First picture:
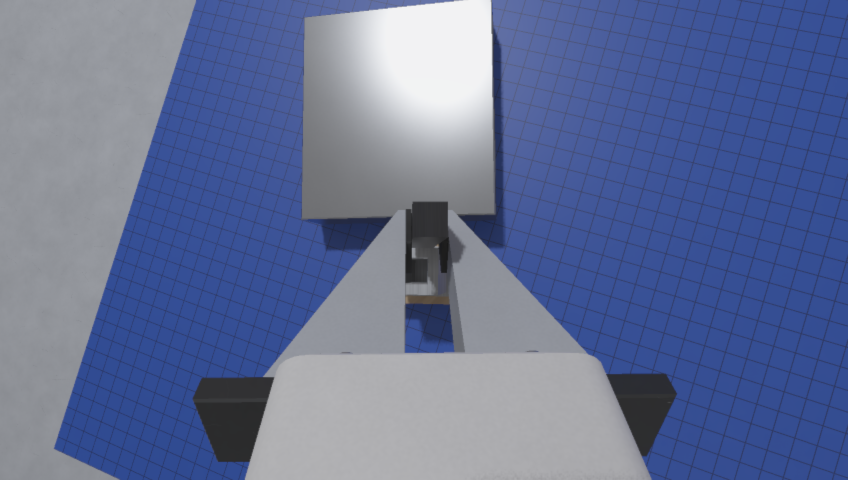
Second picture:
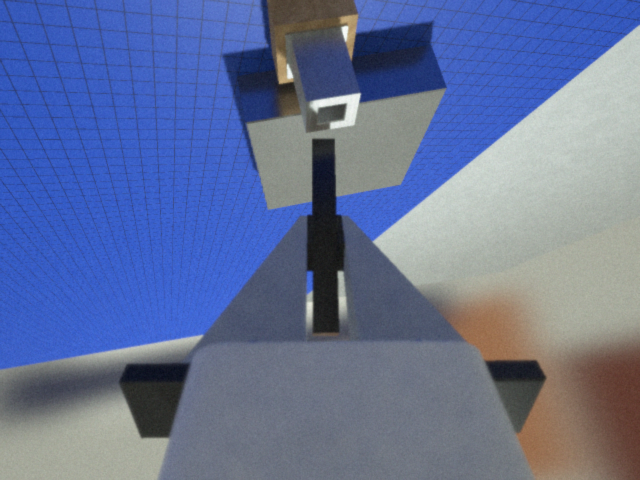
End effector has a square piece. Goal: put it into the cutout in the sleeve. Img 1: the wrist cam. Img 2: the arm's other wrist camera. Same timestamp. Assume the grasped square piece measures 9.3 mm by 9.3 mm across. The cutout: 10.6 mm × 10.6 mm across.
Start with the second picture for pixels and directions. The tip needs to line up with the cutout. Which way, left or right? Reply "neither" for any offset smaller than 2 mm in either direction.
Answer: right
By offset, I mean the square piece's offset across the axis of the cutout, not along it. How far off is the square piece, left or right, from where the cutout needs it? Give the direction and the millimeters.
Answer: 6.3 mm left
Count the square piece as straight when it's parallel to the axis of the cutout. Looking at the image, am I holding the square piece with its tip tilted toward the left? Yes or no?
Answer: No
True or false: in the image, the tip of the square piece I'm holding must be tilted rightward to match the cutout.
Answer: False
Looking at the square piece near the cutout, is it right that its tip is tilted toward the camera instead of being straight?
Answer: No
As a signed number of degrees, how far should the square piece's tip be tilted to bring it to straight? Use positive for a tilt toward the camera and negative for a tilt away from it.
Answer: +3°
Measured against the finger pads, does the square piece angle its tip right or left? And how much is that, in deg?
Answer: 0°
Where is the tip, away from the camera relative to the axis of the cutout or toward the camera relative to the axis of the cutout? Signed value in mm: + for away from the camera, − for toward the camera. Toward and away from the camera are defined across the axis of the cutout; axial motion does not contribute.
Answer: 13.3
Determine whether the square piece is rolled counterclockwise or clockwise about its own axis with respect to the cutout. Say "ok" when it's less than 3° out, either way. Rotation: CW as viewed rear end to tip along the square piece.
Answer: ok
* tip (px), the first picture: (422, 237)
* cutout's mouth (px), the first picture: (414, 270)
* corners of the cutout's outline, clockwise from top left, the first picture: (403, 258), (427, 258), (426, 283), (402, 283)
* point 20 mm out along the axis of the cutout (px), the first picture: (405, 270)
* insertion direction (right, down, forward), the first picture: [0.18, 0.07, 0.98]
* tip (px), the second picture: (323, 144)
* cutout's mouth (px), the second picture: (331, 114)
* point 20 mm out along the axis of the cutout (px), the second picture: (343, 159)
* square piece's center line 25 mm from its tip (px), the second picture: (323, 200)
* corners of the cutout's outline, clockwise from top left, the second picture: (318, 108), (346, 103), (343, 120), (317, 124)
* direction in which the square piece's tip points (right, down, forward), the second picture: [-0.01, -0.95, 0.32]
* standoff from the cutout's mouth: 4.1 mm
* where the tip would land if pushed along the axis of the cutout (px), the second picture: (320, 136)
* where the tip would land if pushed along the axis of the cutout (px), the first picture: (423, 237)
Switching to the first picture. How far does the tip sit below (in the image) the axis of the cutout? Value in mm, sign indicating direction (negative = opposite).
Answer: -14.2
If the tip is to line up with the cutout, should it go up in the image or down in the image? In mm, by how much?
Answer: 14.2 mm down
